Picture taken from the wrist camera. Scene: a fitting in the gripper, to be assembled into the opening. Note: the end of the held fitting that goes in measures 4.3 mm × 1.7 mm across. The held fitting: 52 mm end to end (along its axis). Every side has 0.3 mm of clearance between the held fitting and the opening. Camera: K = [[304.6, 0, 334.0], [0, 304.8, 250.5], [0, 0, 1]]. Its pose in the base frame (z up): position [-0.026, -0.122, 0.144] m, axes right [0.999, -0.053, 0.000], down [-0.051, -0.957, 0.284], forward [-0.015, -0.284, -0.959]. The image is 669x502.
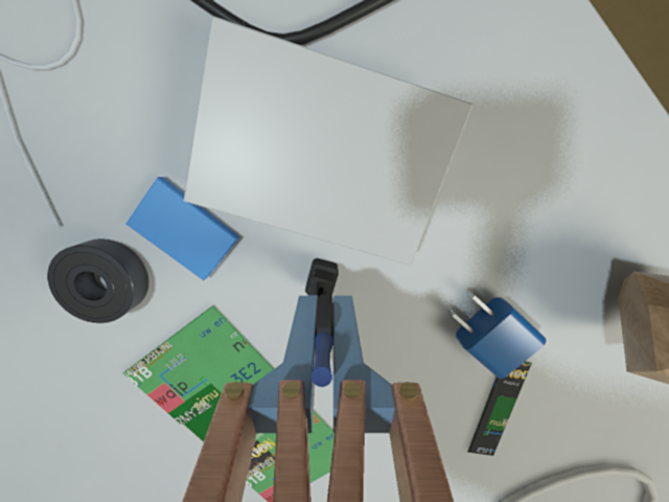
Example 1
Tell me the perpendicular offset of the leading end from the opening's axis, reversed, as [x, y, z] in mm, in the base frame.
[-2.7, 0.8, 0.0]

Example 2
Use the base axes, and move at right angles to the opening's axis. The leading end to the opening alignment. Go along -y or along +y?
+y

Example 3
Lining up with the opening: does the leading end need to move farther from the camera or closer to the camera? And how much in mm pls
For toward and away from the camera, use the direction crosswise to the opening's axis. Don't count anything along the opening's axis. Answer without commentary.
0.4 mm closer

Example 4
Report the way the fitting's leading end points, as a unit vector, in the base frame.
[0.00, 0.00, -1.00]

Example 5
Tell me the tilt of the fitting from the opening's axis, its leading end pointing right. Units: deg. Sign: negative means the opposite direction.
0

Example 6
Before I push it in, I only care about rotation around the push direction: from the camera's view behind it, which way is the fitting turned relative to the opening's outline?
Counterclockwise

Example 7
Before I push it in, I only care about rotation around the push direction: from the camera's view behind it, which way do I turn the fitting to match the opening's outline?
Clockwise
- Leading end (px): (326,294)
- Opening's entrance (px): (320,292)
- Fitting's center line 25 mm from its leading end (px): (324,324)
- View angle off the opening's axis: 24 degrees
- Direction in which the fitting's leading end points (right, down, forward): [0.00, -0.28, 0.96]
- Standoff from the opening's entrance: 1.5 mm
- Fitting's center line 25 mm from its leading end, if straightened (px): (324,324)
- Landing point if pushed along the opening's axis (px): (326,293)
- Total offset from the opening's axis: 2.8 mm
